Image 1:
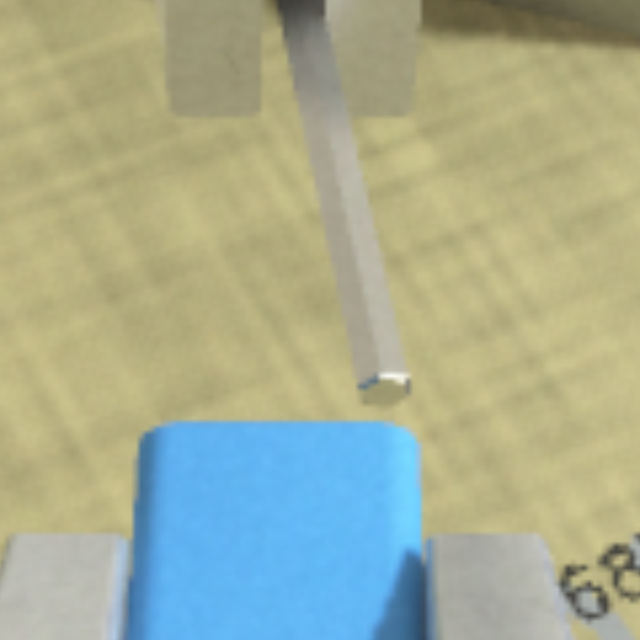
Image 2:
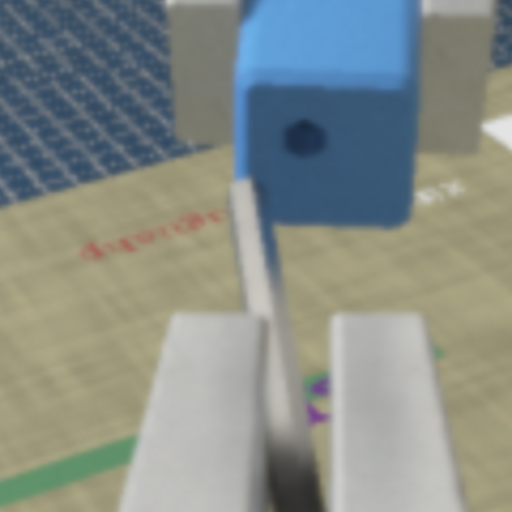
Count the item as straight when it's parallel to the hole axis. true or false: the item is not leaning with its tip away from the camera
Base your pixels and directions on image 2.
false

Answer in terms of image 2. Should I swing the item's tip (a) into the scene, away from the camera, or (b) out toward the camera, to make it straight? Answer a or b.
b

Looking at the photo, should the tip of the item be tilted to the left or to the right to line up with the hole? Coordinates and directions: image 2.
To the right.

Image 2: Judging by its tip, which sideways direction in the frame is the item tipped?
Left

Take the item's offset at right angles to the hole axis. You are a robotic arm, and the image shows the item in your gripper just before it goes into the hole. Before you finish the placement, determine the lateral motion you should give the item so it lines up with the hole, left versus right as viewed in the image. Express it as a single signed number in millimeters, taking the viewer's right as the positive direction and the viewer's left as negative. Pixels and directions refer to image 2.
+4 mm

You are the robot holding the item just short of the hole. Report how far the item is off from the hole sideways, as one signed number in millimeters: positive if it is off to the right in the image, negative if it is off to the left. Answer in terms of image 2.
-4 mm

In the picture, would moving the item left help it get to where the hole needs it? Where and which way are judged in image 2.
No
